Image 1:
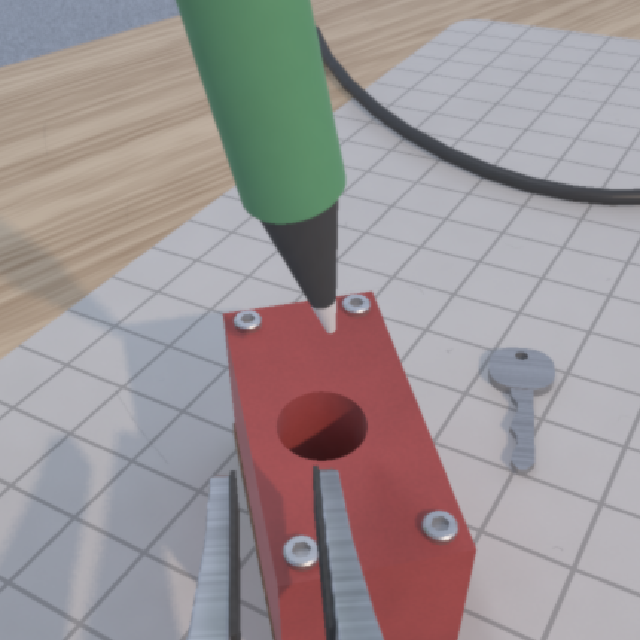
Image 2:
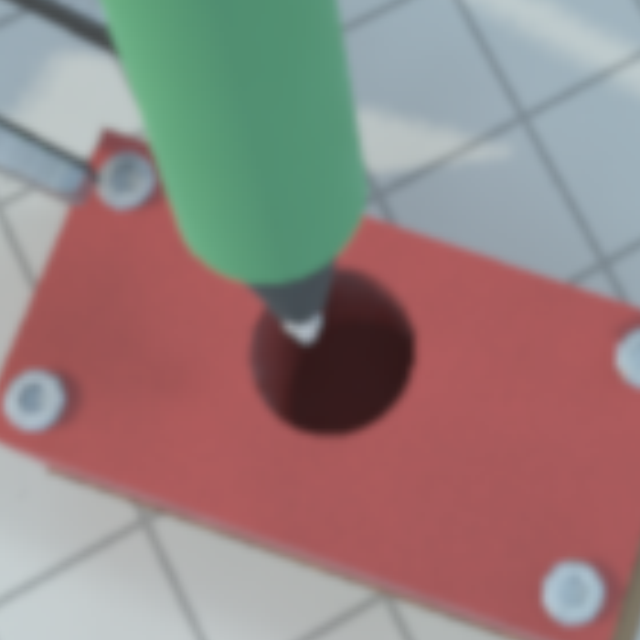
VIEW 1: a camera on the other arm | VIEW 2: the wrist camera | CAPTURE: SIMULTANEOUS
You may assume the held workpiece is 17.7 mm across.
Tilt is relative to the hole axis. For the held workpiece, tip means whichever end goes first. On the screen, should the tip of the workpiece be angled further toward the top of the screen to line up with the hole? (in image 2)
Yes

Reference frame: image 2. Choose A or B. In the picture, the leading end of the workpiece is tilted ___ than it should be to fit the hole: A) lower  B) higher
A

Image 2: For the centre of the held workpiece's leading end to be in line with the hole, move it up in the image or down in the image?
Up

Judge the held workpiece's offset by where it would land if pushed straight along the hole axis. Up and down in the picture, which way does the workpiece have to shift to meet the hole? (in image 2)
Up
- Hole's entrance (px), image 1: [322, 425]
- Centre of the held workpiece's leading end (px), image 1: [330, 329]
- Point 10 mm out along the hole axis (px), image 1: [321, 393]
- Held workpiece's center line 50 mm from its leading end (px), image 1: [274, 115]
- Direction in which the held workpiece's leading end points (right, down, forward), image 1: [0.20, 0.65, 0.73]
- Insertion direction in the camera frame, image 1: [0.03, 0.73, 0.68]
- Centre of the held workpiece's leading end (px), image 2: [306, 332]
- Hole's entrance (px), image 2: [332, 350]
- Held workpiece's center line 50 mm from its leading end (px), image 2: [254, 125]
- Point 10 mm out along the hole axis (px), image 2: [324, 337]
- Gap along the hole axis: 26.9 mm
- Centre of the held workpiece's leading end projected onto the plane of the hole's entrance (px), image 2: [331, 369]
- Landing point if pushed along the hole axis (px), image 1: [330, 421]
